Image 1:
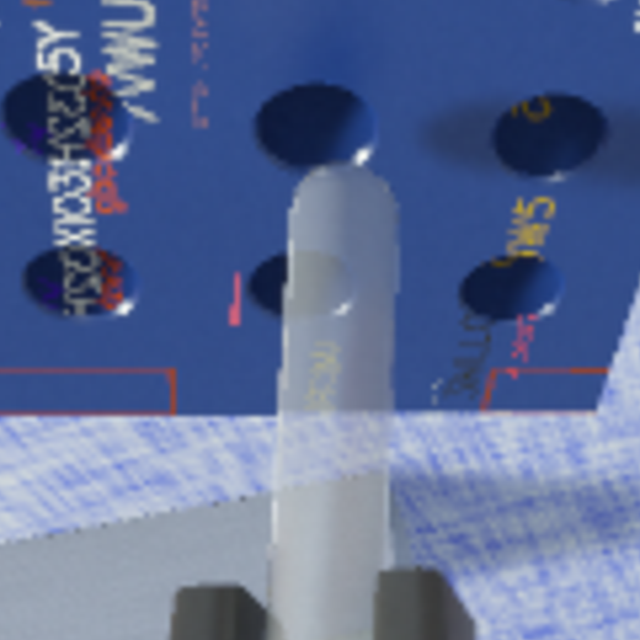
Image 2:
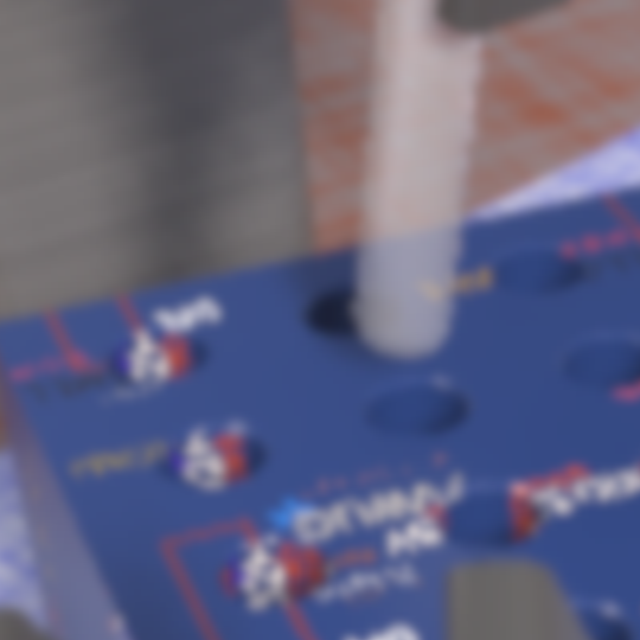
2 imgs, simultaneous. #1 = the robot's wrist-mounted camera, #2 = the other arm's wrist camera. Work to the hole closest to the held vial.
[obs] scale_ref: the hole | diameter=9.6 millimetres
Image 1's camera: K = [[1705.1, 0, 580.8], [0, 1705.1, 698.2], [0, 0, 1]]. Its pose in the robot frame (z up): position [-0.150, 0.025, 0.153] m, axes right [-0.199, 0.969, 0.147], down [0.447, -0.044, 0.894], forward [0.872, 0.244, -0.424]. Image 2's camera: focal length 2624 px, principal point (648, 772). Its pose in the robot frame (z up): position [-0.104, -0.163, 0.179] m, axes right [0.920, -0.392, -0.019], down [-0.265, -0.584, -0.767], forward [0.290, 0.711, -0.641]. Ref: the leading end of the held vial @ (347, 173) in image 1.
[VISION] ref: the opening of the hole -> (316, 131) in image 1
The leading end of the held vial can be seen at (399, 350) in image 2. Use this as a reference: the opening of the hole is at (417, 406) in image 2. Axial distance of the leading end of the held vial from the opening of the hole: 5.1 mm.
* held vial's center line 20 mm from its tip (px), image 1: (336, 391)
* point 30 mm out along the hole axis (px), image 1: (349, 433)
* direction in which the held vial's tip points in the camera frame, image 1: [-0.01, -0.94, 0.34]
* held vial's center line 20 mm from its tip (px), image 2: (417, 160)
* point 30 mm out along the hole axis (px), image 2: (390, 107)
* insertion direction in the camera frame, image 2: [0.02, 0.77, 0.64]
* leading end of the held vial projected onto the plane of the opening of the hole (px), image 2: (403, 397)
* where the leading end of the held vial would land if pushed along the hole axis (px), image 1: (341, 126)
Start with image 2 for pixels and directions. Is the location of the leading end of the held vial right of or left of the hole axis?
left
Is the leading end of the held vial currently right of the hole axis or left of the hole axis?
left
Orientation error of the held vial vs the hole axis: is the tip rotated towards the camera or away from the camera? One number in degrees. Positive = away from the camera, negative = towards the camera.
5
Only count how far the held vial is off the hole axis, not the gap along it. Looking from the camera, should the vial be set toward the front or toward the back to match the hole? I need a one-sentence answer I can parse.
It should be set toward the front.
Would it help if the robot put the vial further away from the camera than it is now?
No
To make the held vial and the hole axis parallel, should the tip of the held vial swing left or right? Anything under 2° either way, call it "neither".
right
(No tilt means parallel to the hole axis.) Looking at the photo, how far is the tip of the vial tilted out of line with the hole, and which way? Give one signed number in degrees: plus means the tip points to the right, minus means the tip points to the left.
-9°
